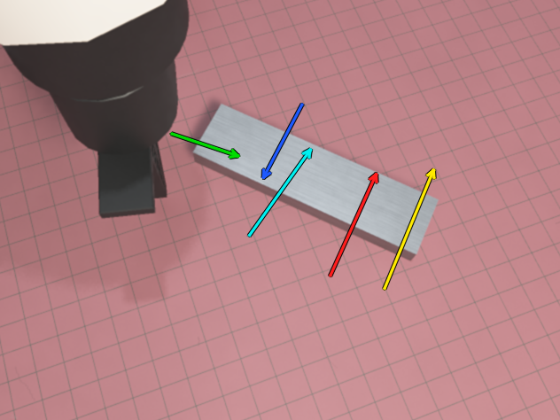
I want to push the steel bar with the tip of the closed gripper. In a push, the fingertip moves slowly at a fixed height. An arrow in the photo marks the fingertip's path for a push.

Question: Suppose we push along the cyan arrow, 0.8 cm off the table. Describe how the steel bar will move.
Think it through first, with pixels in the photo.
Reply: The push goes from (249, 235) to (310, 149).
In the photo, it goes mostly up.
The center of mass is at (313, 180).
The push's line passes left of the center of mass.
Pushing up, left of the center of mass, turns it clockwise.
Answer: It slides, and turns clockwise by about 30° (seen from above).
